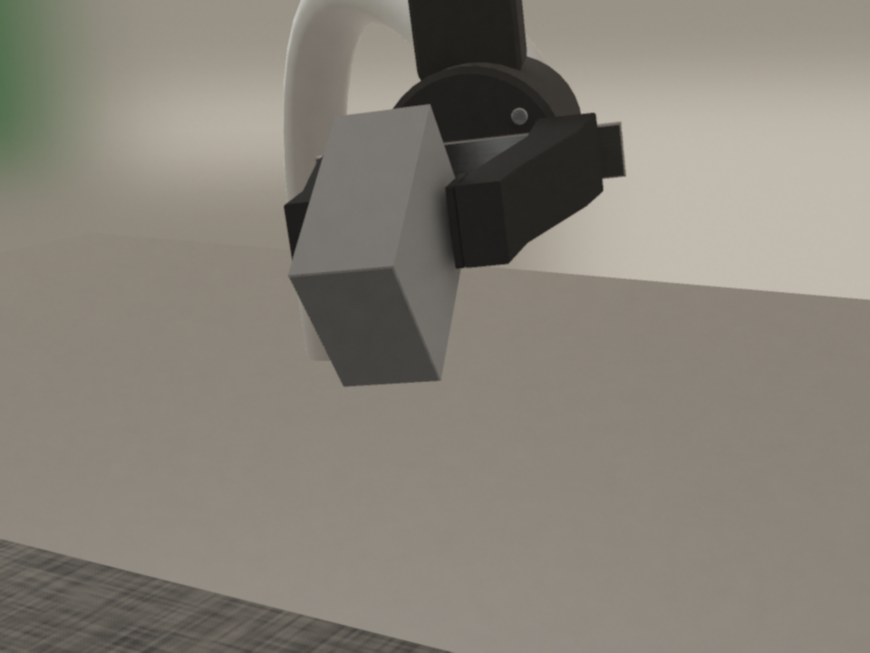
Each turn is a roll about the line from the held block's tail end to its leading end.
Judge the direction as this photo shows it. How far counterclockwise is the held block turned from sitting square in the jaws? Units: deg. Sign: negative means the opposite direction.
4

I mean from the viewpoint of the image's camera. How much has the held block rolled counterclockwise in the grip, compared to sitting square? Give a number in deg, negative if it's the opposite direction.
4

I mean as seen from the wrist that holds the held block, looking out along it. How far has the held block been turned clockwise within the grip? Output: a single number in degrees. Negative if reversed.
4

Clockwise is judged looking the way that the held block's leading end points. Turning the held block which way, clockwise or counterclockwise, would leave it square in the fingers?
Counterclockwise
